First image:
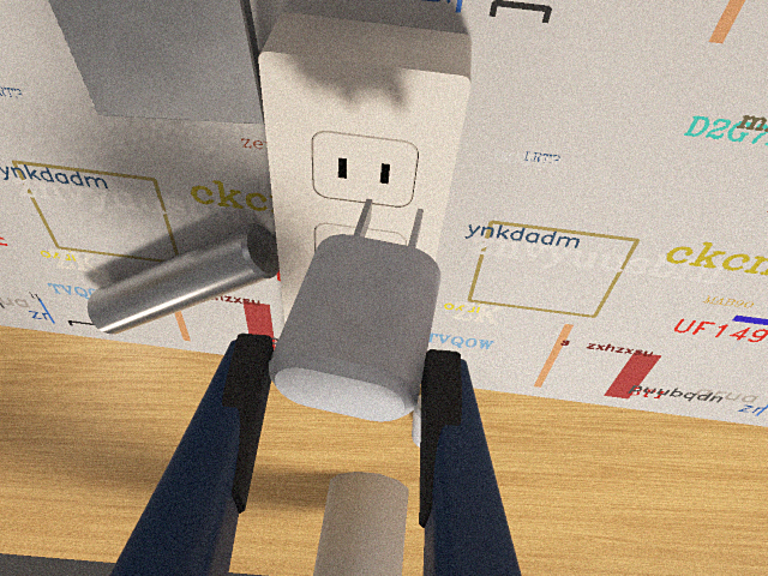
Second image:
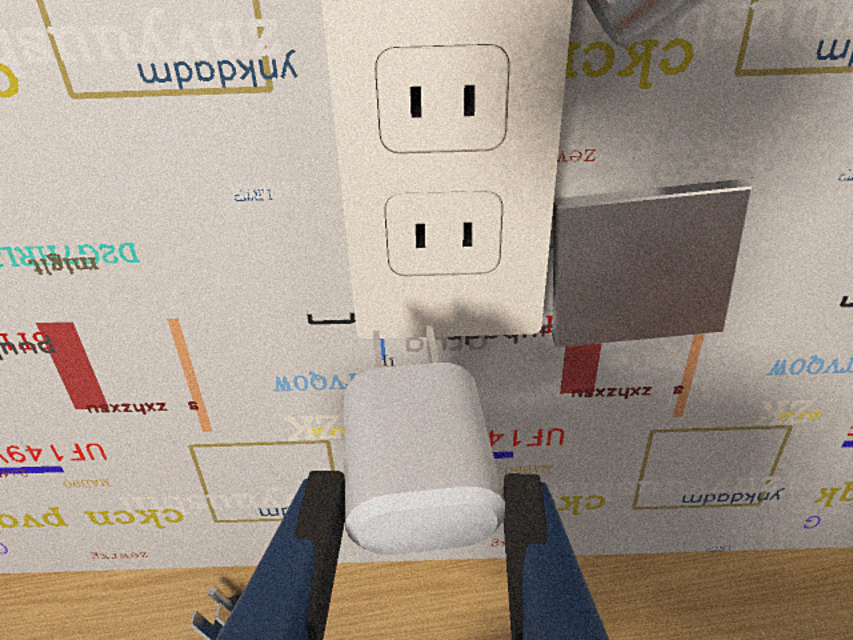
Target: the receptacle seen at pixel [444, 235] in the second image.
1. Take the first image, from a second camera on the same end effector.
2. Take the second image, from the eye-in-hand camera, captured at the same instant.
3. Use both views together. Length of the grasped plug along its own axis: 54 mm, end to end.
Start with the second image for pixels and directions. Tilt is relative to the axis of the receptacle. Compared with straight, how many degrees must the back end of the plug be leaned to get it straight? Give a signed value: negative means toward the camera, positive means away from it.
-2°
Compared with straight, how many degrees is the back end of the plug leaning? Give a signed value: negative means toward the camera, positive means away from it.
+2°
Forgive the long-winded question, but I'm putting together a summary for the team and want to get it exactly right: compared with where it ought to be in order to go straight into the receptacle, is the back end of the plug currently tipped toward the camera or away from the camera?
Away
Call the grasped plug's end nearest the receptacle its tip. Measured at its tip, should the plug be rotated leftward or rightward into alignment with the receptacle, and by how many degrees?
Rightward, 5°
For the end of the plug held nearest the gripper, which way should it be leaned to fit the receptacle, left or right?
left
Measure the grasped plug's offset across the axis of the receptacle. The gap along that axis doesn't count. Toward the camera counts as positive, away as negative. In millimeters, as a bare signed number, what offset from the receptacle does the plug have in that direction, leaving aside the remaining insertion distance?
-11.9
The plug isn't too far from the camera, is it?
Yes, it is.
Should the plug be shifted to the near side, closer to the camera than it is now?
Yes
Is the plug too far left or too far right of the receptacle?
left
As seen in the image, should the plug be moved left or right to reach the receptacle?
Right
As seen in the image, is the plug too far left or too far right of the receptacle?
Too far left
